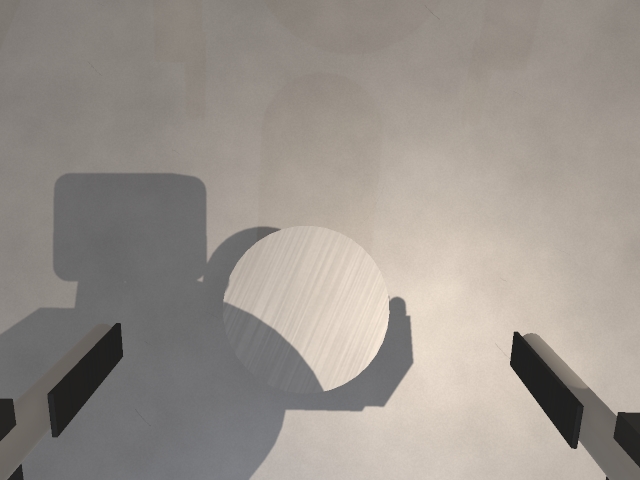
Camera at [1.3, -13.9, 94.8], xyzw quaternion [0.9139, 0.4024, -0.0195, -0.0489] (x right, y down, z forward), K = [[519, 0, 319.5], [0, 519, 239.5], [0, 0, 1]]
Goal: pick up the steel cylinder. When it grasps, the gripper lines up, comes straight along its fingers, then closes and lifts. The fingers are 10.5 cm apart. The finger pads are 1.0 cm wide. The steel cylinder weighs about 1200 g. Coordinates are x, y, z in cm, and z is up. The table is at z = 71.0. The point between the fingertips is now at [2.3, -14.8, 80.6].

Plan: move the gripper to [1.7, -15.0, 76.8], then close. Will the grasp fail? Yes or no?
No
